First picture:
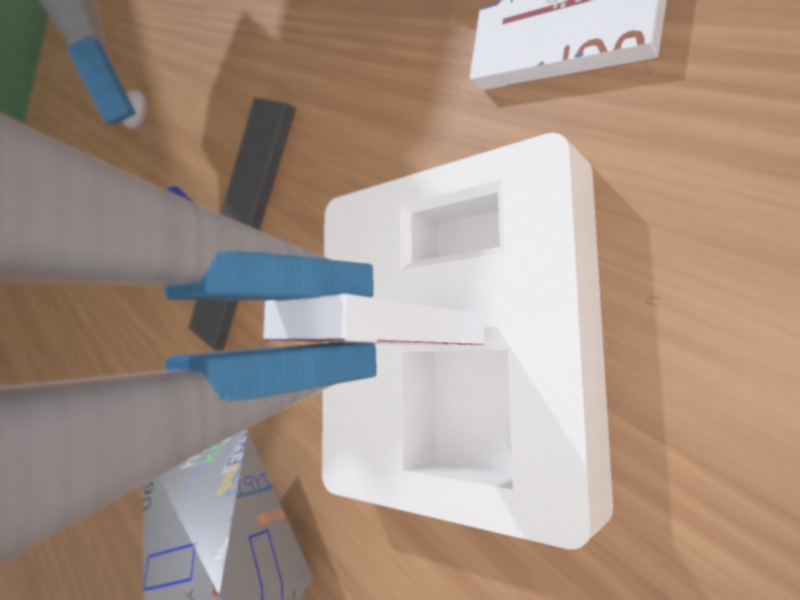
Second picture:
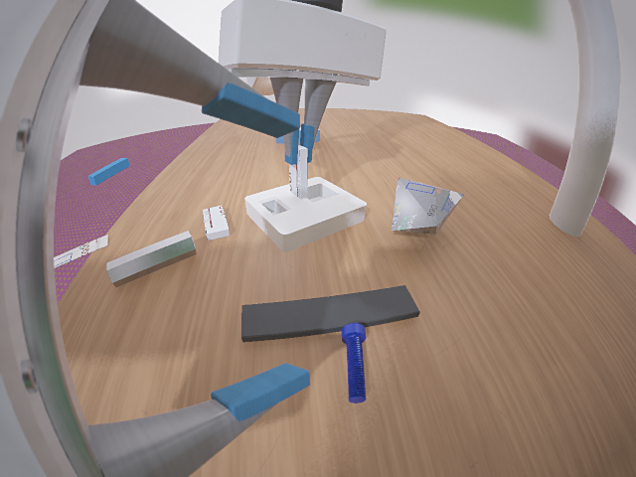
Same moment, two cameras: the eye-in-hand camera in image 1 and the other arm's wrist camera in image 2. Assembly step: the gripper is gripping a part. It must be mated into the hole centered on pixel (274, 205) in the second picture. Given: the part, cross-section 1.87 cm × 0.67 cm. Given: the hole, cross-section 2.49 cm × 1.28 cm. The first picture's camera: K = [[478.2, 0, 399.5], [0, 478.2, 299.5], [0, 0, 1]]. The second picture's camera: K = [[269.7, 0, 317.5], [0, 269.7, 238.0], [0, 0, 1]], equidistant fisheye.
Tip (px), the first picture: (447, 330)
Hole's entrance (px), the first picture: (447, 227)
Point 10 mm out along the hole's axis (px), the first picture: (423, 218)
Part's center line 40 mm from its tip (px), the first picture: (317, 320)
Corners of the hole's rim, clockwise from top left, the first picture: (406, 211), (494, 189), (496, 245), (406, 260)
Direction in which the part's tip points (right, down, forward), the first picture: [0.61, 0.09, 0.79]
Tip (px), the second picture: (298, 194)
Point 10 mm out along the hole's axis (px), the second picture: (273, 194)
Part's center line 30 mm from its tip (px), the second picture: (297, 161)
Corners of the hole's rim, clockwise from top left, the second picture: (260, 201), (273, 197), (288, 209), (274, 213)
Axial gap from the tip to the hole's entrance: 2.3 mm
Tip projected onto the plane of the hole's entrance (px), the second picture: (298, 197)
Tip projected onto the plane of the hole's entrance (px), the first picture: (453, 330)

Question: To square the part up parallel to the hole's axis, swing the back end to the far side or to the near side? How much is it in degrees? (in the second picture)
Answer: Near side, 1 degree

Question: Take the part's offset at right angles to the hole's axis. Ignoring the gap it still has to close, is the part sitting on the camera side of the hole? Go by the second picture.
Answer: No

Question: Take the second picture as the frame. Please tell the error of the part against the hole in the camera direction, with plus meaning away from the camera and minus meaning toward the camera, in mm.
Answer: +12.7 mm

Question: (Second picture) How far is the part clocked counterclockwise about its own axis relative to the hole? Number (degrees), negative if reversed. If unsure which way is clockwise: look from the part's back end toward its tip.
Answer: -2

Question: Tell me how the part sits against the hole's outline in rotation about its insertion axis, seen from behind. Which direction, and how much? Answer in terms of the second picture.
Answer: Clockwise, 2 degrees

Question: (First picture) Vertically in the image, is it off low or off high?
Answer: Low

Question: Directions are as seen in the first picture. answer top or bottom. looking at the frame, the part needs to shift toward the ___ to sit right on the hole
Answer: top
